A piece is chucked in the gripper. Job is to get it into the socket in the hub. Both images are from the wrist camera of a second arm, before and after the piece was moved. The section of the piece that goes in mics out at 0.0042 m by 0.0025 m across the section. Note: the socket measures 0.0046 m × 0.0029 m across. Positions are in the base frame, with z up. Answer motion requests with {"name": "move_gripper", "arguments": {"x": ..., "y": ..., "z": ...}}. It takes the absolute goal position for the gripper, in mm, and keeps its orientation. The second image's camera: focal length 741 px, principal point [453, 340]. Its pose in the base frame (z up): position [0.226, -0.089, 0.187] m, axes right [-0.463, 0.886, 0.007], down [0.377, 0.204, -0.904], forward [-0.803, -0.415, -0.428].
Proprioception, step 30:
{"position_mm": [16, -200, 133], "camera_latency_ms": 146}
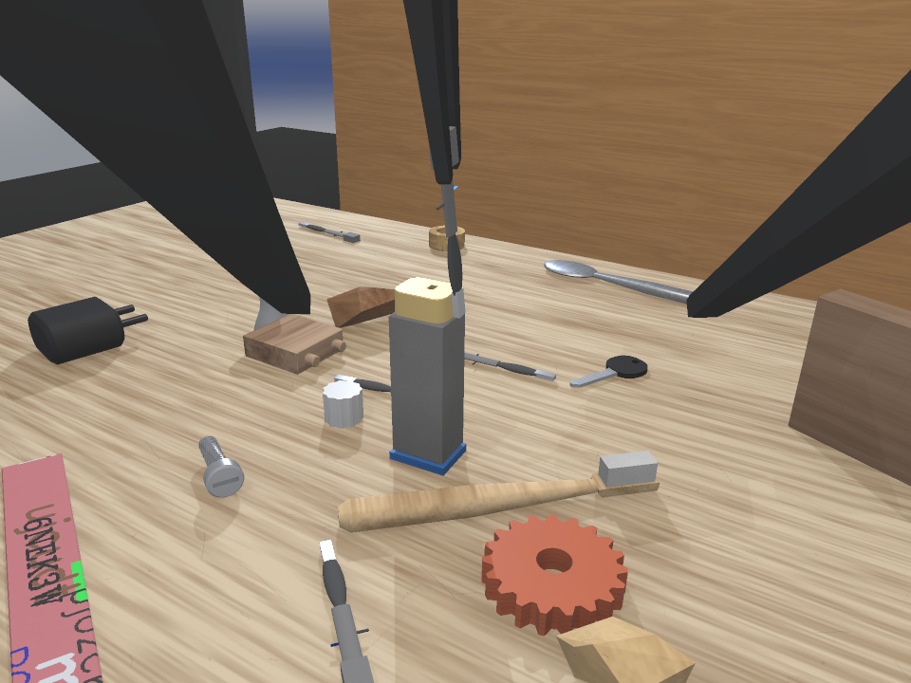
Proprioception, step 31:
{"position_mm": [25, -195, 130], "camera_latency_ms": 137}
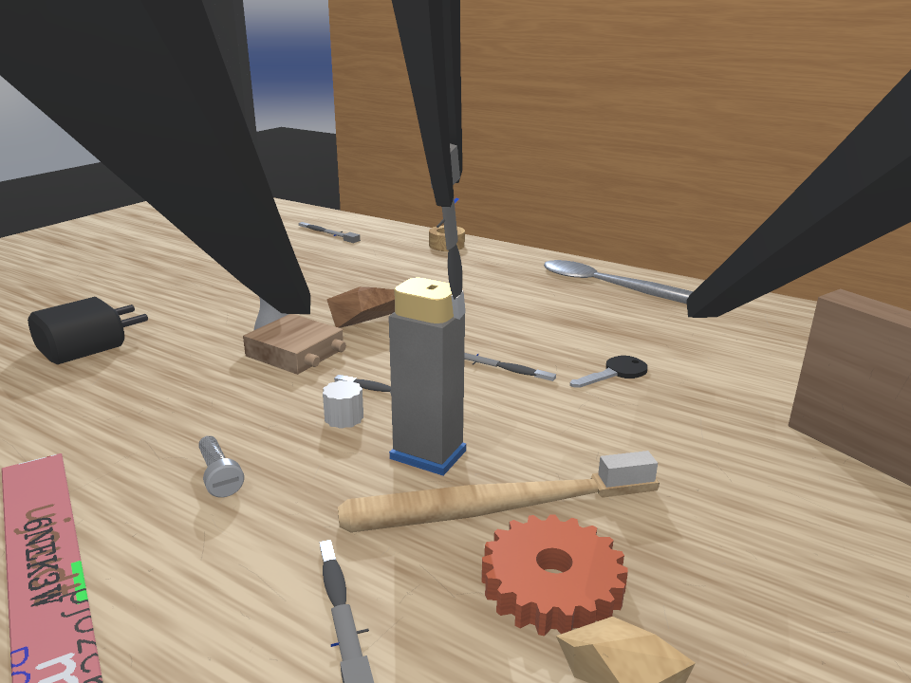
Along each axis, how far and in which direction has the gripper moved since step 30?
[9, 5, -3]
